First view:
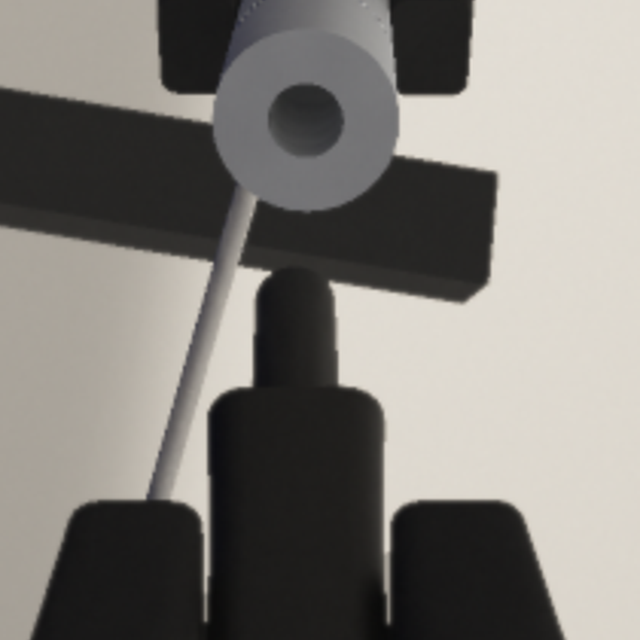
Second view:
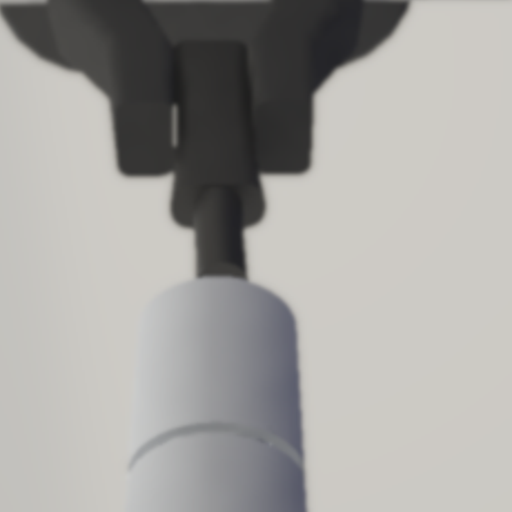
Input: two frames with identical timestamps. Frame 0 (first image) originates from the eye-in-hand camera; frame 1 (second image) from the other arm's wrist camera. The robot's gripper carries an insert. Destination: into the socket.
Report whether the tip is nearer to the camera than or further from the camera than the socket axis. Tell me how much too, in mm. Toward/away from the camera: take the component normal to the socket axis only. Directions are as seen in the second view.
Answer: 9.1 mm further

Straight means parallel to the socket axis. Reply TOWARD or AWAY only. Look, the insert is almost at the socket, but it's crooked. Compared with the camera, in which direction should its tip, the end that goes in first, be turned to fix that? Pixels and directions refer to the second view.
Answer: AWAY

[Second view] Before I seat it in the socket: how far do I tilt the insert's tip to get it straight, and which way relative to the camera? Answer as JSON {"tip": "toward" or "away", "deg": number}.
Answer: {"tip": "away", "deg": 11}

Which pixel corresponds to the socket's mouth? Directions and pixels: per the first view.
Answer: [305, 120]

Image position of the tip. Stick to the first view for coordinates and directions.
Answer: [295, 299]

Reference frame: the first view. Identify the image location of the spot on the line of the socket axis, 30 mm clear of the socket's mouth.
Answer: [293, 261]

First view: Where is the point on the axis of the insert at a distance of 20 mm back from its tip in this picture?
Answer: [296, 485]

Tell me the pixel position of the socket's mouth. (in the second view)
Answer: [217, 331]

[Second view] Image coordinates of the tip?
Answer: [222, 283]

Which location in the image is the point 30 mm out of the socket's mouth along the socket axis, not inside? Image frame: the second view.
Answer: [219, 122]

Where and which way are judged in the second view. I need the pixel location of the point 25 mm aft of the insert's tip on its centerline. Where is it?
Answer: [215, 160]

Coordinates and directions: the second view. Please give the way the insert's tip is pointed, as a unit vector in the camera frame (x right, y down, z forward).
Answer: [0.03, 0.46, -0.89]

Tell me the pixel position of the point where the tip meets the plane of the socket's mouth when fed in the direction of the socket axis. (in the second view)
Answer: [221, 391]

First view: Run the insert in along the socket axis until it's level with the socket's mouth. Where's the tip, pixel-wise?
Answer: [300, 230]
